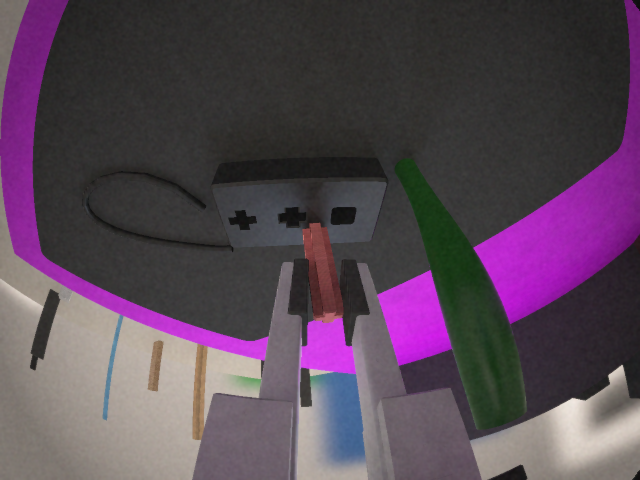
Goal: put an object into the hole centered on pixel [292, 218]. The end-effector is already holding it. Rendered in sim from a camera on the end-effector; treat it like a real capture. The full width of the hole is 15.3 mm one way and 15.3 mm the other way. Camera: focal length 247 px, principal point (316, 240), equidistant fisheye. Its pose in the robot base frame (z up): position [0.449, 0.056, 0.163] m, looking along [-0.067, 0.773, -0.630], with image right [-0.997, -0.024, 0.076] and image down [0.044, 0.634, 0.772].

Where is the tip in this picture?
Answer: (314, 230)
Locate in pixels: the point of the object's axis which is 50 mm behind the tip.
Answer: (327, 307)
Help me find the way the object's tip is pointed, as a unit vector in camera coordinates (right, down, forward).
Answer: [-0.13, -0.77, 0.63]
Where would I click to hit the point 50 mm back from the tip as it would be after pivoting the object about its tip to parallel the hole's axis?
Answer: (322, 308)
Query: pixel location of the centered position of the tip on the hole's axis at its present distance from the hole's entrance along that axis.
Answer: (292, 219)
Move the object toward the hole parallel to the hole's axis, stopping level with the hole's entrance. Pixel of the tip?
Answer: (314, 228)
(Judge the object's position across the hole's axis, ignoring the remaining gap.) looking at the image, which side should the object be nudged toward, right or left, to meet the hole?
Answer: left
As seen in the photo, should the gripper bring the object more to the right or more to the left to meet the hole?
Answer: It should bring it more to the left.
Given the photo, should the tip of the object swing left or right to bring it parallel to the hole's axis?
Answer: right
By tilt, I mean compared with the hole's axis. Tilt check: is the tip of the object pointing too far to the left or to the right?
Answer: left
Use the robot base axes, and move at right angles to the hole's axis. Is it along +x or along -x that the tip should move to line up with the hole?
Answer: +x
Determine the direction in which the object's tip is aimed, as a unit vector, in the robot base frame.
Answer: [0.05, 0.00, -1.00]
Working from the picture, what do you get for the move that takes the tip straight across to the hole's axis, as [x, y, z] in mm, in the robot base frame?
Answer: [12.4, -9.6, 0.0]
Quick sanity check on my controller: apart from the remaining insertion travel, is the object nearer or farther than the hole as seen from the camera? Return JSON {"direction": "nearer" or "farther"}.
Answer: {"direction": "farther"}
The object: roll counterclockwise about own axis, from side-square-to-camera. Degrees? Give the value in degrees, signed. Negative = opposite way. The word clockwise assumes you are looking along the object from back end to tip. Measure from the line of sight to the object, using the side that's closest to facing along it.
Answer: -7
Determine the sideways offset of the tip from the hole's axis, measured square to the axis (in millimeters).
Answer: 16 mm
